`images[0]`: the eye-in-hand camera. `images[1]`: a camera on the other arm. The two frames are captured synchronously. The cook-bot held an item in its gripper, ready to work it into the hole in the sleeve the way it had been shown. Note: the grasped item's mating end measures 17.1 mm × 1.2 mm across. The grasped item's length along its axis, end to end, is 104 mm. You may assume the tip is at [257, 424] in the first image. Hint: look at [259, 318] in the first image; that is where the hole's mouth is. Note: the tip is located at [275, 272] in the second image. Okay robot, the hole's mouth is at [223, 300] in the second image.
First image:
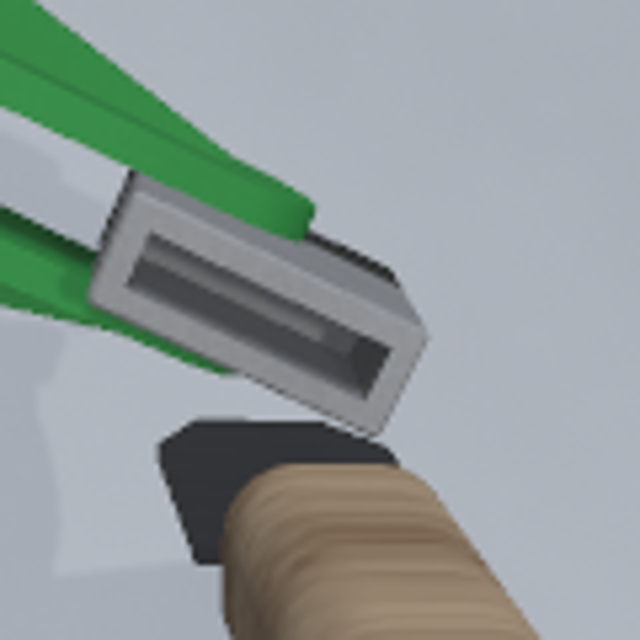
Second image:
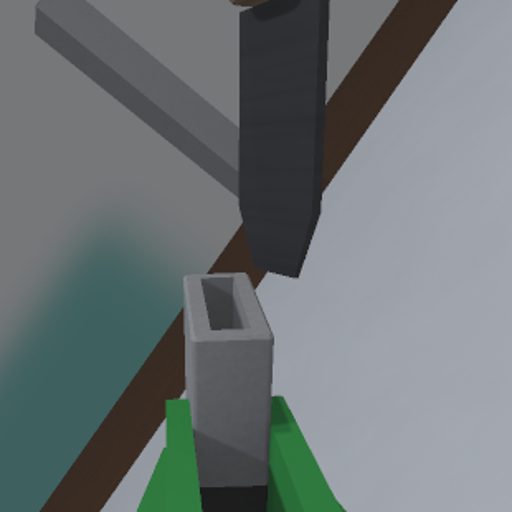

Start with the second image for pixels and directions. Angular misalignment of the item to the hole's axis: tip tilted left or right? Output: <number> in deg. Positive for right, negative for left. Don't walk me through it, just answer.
0.9

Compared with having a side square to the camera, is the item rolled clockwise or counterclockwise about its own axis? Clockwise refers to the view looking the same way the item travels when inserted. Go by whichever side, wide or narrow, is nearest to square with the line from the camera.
Counterclockwise

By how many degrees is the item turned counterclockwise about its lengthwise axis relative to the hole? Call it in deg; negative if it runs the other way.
22.8

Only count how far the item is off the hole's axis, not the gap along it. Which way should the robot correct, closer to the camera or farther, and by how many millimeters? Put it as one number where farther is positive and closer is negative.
-4.0 mm

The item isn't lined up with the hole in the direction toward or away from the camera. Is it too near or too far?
Too far

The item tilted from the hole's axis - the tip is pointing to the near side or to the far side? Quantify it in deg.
6.9 degrees to the near side

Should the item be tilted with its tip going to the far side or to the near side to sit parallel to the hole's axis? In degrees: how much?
6.9 degrees to the far side
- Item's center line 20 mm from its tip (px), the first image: [299, 502]
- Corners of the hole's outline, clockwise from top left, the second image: [200, 278], [233, 276], [251, 328], [210, 330]
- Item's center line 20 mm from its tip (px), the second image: [278, 105]
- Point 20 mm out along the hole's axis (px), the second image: [224, 133]
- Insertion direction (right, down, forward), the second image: [0.04, 0.89, 0.44]
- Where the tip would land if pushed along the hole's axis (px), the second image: [274, 291]
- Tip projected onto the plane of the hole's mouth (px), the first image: [256, 417]

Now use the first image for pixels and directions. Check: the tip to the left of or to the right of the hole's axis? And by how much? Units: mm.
0.2 mm left
